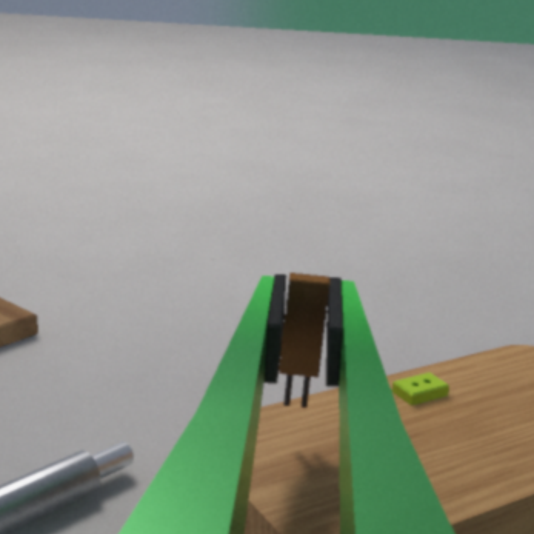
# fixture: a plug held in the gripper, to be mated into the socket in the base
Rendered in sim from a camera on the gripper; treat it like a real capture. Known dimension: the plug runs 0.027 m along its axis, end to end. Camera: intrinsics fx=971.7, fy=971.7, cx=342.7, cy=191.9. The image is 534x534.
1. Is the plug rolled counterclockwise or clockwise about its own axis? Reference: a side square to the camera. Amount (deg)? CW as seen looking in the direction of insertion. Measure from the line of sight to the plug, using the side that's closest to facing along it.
Hard to tell from this view: somewhere between 8° clockwise and 22° counterclockwise. I'd look again from closer, or from another side.

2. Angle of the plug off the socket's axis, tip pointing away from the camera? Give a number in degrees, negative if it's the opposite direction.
-2

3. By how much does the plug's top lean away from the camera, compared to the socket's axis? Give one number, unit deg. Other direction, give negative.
2

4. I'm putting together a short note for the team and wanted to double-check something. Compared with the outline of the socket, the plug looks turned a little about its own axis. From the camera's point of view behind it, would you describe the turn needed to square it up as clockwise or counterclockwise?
Counterclockwise

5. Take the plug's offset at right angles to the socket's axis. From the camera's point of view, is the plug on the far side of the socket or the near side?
The near side

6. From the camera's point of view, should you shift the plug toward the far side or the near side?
The far side
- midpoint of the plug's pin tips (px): [295, 405]
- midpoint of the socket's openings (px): [421, 382]
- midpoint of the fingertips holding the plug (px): [306, 301]
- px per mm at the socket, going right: 4.4
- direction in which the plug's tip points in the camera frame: [-0.11, 0.96, 0.24]
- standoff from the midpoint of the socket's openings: 4.9 mm
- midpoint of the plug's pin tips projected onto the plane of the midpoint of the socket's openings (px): [294, 427]
